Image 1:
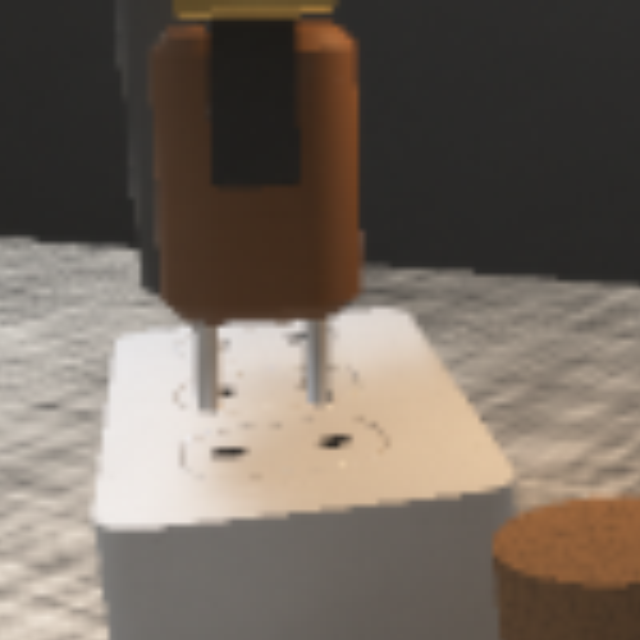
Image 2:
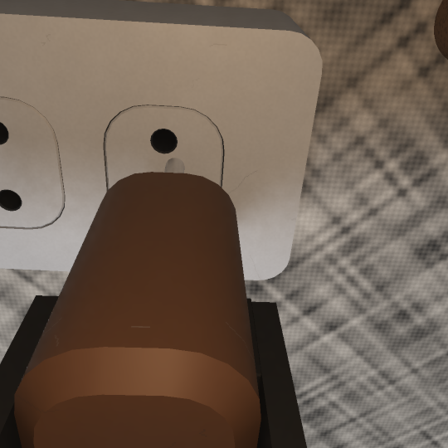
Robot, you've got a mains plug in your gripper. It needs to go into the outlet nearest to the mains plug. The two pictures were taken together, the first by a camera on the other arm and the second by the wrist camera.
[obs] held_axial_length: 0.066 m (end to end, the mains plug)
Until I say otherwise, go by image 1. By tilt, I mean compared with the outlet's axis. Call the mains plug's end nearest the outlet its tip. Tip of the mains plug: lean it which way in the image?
Right
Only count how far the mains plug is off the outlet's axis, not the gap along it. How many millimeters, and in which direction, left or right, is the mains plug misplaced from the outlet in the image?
2.4 mm, left
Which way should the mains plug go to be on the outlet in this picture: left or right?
right
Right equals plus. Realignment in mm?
2.4 mm
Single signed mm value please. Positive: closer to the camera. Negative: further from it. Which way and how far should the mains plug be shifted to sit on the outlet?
-3.5
